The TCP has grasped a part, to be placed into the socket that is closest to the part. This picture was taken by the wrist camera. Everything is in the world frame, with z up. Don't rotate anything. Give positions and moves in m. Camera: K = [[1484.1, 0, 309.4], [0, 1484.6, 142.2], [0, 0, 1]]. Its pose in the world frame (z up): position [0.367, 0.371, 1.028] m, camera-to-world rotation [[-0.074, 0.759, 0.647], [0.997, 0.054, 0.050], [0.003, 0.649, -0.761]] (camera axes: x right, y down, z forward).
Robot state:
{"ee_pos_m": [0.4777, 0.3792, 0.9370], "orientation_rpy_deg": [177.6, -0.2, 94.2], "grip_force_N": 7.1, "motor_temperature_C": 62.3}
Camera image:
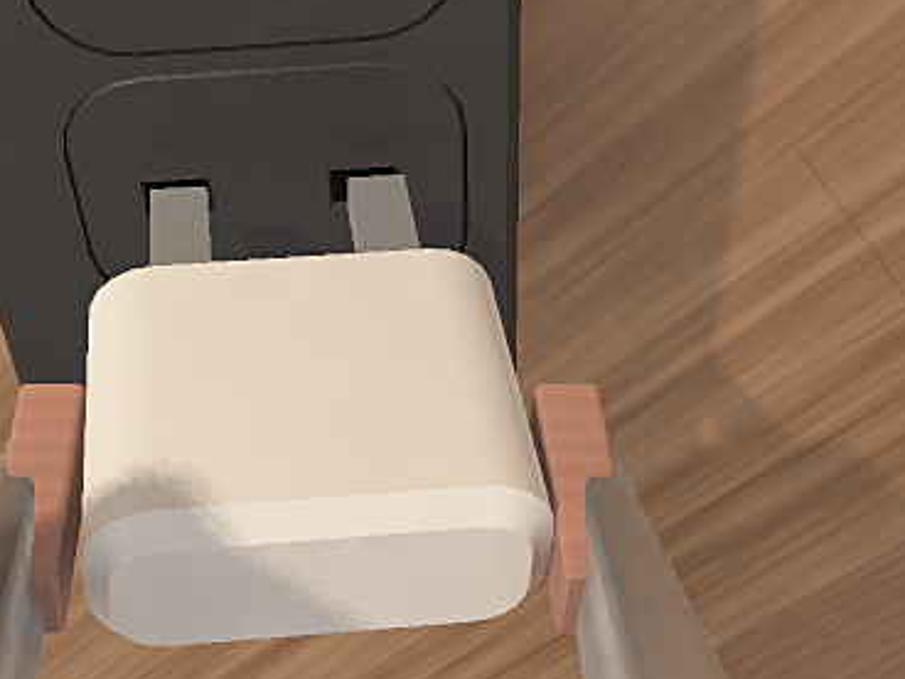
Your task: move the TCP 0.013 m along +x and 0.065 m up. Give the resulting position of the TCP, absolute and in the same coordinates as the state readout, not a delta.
[0.4907, 0.3792, 1.0020]
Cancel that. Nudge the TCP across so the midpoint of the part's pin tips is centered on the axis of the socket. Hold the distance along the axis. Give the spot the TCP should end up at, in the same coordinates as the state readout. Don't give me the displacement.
[0.4833, 0.3787, 0.9370]
